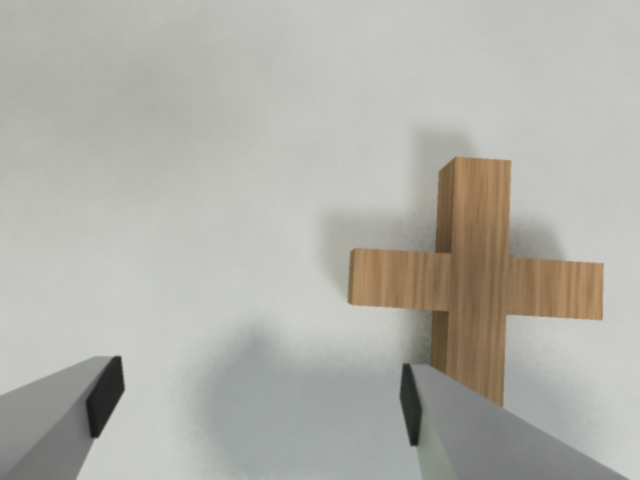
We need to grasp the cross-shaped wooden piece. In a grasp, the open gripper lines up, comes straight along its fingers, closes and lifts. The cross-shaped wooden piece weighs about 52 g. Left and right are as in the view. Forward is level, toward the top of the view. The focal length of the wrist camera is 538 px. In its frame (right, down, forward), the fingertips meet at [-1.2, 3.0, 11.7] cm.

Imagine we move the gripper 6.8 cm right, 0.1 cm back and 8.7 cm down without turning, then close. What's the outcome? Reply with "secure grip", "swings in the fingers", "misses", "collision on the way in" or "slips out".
secure grip

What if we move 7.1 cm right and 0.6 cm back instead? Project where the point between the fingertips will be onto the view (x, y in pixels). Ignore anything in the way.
[585, 403]

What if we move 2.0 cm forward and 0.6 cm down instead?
[265, 284]

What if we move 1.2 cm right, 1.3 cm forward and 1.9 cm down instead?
[315, 309]

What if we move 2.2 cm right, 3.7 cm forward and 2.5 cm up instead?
[373, 188]

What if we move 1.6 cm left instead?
[186, 376]

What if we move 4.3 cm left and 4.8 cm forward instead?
[69, 157]

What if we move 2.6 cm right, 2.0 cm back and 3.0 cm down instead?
[367, 432]

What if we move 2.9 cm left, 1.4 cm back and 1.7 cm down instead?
[148, 423]
